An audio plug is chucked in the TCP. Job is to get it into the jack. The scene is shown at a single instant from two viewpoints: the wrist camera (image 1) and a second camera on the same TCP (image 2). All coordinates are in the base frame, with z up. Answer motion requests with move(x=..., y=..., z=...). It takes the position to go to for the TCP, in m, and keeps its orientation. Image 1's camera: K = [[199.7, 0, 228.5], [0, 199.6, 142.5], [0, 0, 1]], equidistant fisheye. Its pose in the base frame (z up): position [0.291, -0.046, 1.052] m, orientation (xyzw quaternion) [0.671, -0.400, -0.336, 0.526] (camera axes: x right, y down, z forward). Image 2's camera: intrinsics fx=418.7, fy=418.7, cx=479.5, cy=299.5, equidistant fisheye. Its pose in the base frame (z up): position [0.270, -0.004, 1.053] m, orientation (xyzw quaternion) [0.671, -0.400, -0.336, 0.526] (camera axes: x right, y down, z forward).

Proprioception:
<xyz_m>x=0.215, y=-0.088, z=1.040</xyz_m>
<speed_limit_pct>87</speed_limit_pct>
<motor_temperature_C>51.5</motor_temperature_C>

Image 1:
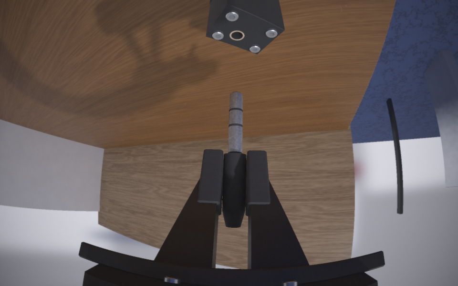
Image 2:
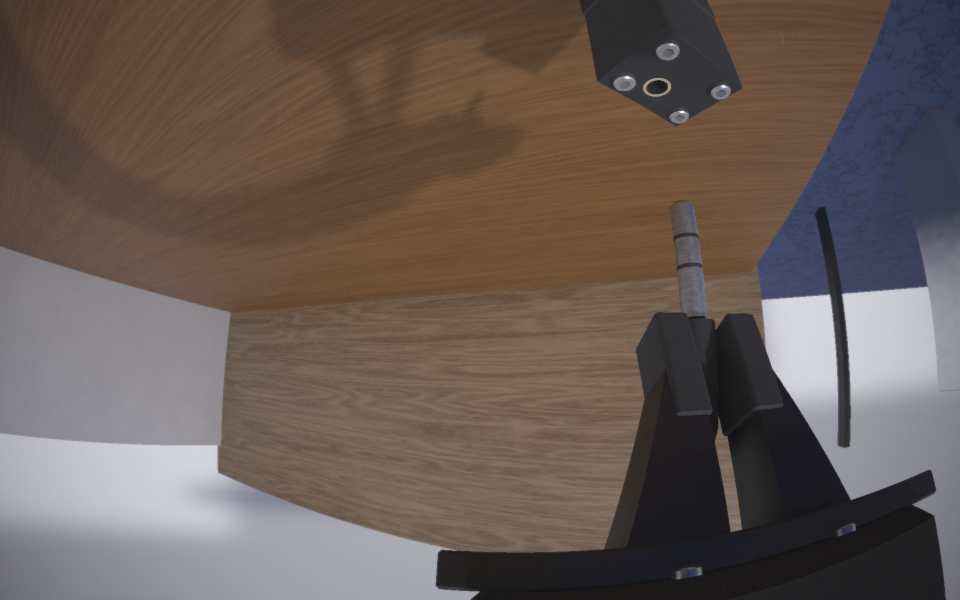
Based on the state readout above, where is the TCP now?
x=0.215, y=-0.088, z=1.040
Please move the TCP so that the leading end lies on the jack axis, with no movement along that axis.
move(x=0.215, y=-0.088, z=1.040)
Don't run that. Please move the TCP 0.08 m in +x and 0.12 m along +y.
move(x=0.295, y=0.032, z=1.040)
